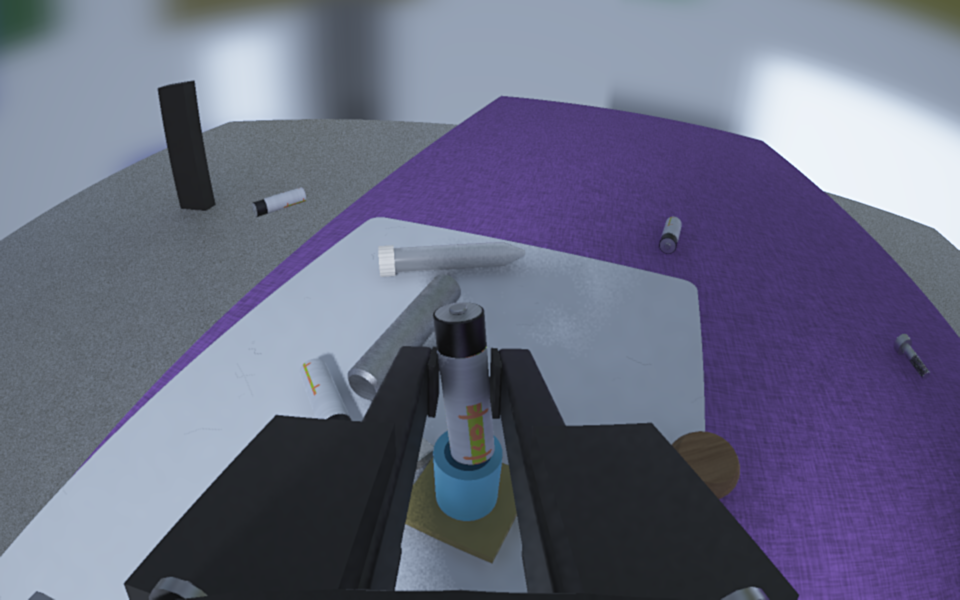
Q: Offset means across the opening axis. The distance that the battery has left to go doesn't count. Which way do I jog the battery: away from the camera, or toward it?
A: away

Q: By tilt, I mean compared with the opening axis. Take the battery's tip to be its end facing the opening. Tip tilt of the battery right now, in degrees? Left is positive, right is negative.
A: -6°

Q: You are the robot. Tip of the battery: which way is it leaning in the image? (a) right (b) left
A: a

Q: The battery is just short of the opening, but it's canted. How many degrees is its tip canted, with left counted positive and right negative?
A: -6°

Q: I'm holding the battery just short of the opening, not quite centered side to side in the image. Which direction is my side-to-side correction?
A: Leftward.

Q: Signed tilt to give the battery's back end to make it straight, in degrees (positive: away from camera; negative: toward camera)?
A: -12°

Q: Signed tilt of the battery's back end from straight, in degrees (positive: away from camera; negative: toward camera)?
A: +12°

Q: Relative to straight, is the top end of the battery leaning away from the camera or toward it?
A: It leans 12 degrees away from the camera.
